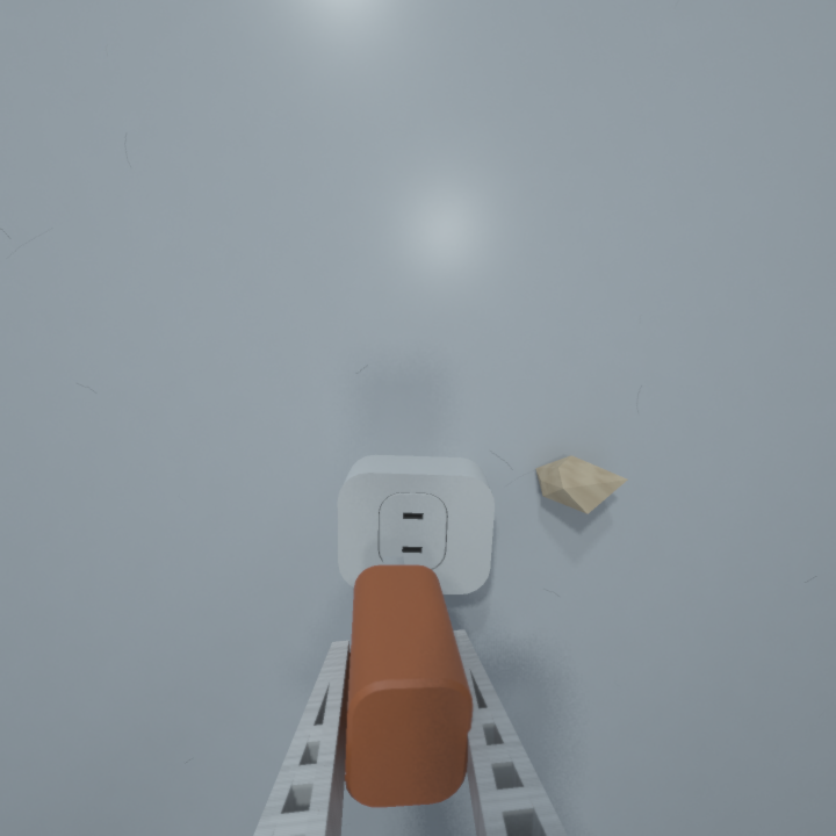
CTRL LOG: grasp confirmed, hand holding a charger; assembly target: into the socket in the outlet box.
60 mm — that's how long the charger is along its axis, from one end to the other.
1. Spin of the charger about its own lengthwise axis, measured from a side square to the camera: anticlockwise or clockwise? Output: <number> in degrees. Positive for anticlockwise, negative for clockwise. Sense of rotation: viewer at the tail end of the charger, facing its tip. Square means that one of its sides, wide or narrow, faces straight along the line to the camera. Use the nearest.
-8
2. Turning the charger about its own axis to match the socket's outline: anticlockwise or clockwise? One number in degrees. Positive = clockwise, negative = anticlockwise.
-2
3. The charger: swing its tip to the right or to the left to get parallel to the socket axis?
Right
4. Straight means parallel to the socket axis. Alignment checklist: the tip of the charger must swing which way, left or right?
right
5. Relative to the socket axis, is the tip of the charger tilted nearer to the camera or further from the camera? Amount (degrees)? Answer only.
1° further
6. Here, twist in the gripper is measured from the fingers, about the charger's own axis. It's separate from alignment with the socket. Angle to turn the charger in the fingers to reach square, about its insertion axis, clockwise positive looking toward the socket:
-7°
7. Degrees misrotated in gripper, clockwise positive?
+7°
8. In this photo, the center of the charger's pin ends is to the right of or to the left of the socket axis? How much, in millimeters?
5.5 mm left
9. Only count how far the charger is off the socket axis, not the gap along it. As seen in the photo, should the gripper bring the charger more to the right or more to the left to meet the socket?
It should bring it more to the right.
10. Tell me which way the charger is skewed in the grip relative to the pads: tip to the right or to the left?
Left
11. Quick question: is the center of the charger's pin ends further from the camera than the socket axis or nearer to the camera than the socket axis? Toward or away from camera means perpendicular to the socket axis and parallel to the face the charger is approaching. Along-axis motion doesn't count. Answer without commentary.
Further
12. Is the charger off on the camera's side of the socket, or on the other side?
the other side
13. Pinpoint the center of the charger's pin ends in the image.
(392, 576)
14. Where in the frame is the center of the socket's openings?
(412, 533)
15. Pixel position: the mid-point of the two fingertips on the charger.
(400, 648)
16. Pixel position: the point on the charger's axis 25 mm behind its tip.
(397, 627)
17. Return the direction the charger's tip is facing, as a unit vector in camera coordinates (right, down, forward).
[-0.11, -0.20, 0.97]
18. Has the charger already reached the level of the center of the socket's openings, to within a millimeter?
No
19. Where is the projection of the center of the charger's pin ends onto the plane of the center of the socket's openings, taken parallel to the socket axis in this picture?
(394, 556)
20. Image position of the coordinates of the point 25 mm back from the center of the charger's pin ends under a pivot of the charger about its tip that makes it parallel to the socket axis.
(385, 629)
